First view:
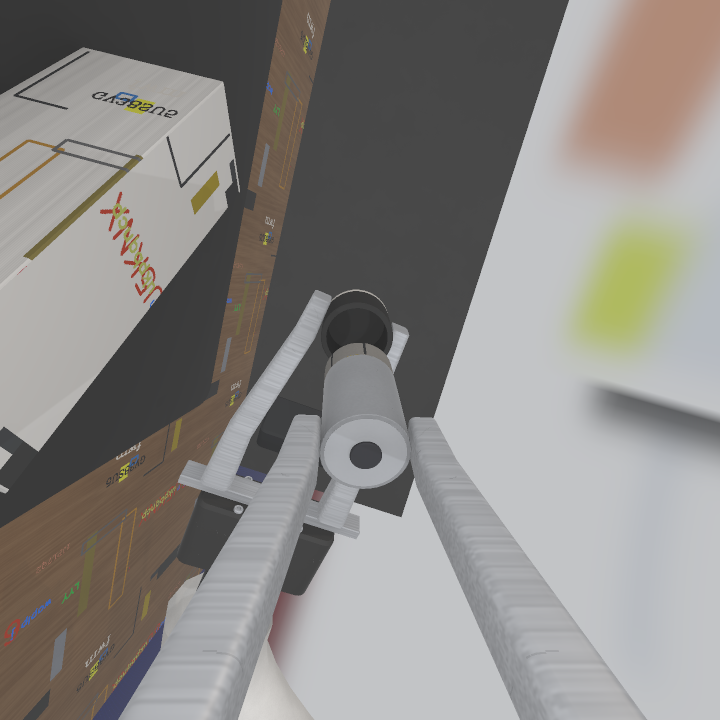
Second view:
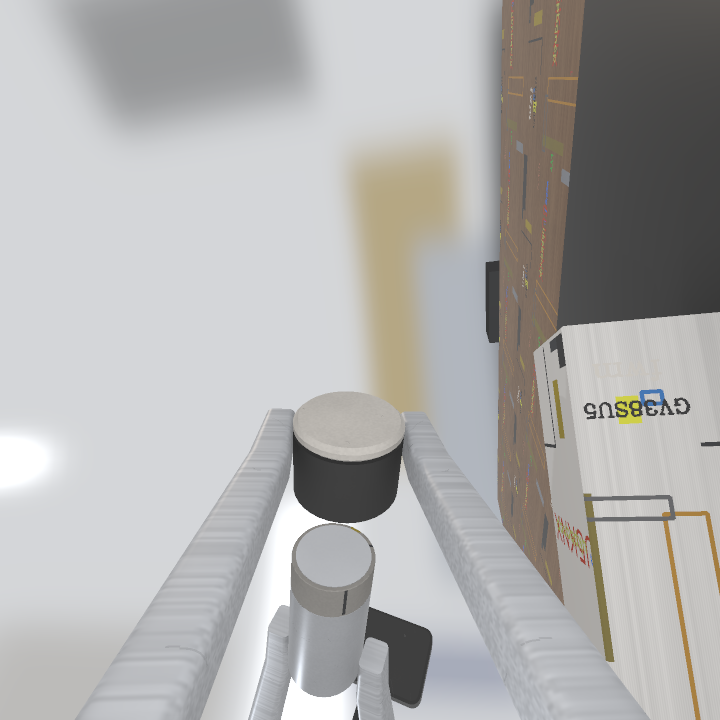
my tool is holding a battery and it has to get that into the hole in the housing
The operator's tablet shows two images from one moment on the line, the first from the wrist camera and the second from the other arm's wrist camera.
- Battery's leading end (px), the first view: (358, 373)
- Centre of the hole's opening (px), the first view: (357, 337)
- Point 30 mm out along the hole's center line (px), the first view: (358, 366)
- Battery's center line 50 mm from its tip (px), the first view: (365, 453)
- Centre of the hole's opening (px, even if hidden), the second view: (345, 484)
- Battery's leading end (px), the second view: (334, 553)
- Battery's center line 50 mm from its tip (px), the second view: (324, 657)
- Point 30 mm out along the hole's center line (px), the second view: (341, 555)
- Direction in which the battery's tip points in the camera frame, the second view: [0.09, -0.92, -0.39]
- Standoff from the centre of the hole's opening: 22.2 mm
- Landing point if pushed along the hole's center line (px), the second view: (336, 498)
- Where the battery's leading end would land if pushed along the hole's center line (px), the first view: (357, 351)
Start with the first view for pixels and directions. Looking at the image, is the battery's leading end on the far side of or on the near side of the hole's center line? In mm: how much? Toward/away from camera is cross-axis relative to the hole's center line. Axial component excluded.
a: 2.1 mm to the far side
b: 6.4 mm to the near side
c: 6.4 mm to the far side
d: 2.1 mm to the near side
c
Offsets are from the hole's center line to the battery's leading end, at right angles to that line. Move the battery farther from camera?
No
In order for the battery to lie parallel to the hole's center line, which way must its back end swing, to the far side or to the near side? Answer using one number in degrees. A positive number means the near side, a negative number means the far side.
2
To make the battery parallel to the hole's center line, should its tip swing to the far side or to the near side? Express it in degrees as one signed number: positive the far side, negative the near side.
2
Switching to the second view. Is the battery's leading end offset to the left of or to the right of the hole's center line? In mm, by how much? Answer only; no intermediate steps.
Left, 2.4 mm
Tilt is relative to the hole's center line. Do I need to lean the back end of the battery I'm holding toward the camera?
No.
